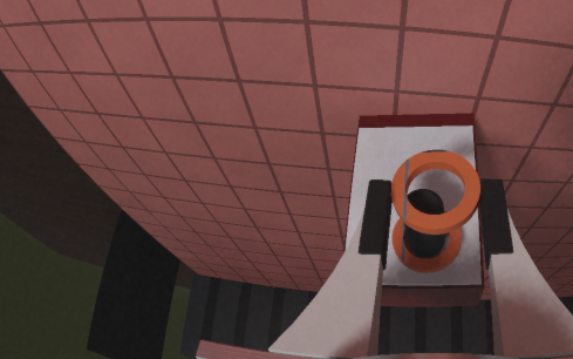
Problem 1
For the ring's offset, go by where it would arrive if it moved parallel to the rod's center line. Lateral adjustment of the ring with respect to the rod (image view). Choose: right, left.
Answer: Left
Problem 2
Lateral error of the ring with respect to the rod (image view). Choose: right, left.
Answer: Right
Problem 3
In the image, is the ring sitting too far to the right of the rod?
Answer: Yes
